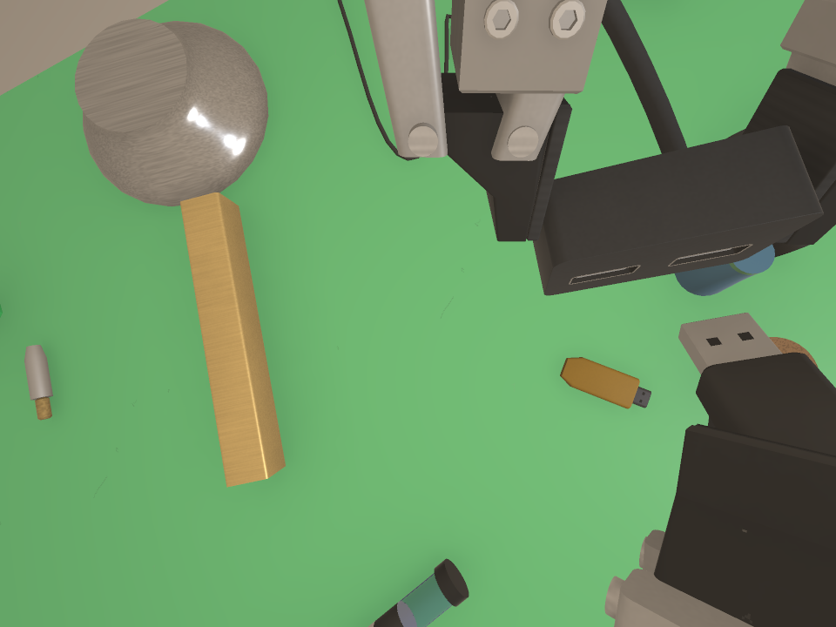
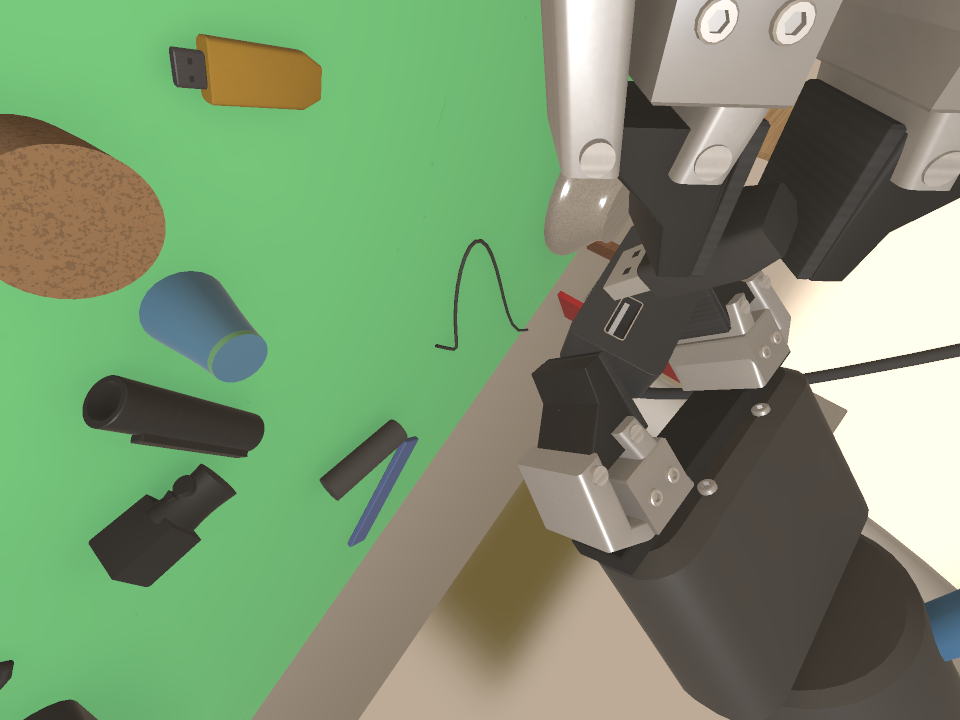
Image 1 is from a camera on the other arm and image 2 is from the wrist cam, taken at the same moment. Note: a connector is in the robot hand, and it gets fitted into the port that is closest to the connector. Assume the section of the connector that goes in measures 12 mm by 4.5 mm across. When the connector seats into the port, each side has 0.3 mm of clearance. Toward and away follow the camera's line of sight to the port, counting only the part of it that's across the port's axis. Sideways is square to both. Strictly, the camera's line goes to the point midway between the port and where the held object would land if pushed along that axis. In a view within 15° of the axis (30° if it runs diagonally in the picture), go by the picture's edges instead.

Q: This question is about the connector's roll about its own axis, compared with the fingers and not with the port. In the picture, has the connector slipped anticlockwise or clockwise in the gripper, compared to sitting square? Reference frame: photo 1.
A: clockwise

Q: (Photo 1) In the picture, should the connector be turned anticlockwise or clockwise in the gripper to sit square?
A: anticlockwise

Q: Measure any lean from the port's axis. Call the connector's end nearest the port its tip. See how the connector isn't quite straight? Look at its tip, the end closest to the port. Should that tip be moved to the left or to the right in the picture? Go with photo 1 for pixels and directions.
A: Right

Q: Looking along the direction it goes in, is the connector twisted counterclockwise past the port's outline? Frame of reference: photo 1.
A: Yes.

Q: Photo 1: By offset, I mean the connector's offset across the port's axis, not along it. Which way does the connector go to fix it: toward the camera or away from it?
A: Toward the camera, 5 mm.

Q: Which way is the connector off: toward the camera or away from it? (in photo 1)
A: Away from the camera, 5 mm.

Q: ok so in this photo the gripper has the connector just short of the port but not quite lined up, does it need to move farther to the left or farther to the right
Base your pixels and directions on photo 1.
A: farther to the right

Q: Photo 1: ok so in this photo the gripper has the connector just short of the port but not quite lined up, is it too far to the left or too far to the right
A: too far to the left

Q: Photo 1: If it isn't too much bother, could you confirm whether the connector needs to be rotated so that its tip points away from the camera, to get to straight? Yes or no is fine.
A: No
